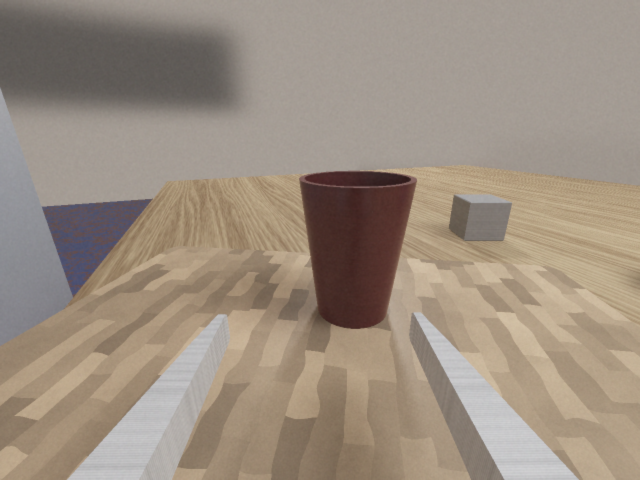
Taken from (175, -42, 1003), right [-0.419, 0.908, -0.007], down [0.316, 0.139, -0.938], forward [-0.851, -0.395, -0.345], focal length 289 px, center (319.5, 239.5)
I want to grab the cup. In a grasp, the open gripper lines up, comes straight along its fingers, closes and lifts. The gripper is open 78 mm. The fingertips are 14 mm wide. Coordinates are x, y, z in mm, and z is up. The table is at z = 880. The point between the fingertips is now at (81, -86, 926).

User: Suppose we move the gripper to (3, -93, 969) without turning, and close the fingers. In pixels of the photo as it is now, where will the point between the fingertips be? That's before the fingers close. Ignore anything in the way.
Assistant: (361, 192)

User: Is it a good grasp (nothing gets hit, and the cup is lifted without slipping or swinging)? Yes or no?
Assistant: Yes
